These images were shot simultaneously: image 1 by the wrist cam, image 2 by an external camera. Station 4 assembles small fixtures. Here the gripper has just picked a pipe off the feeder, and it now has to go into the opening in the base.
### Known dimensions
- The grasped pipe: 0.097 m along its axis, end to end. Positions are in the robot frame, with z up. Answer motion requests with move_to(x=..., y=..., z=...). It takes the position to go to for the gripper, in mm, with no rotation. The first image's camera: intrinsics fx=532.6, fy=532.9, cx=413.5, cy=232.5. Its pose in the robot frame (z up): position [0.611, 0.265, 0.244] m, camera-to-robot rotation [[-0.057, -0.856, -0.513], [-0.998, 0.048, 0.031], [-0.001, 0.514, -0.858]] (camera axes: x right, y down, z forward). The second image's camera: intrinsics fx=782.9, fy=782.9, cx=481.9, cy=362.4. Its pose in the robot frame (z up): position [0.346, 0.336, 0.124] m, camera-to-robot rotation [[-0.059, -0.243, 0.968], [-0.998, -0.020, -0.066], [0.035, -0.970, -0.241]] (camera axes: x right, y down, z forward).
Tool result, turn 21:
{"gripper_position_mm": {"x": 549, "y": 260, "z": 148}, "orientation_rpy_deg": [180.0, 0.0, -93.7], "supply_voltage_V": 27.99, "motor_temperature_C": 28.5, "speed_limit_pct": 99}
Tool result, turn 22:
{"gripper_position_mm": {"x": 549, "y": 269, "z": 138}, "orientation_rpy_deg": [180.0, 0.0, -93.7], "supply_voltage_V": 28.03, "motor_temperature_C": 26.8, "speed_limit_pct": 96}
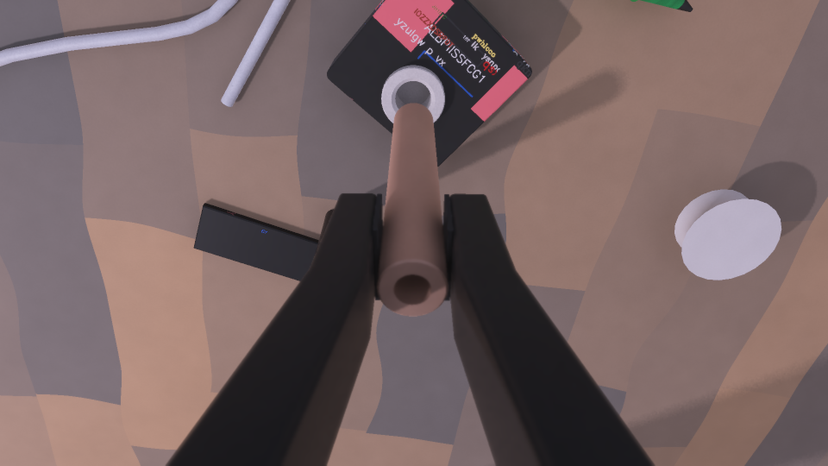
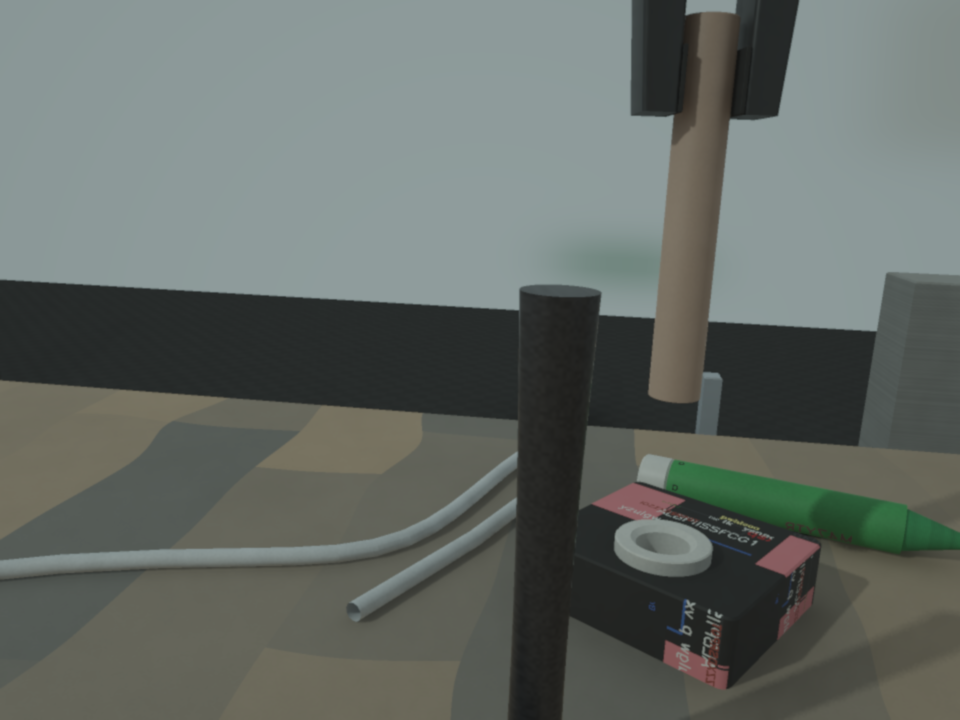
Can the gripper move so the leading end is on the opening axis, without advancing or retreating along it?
move_to(x=544, y=270, z=138)

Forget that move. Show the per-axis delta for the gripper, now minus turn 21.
{"x": 0, "y": 9, "z": -10}
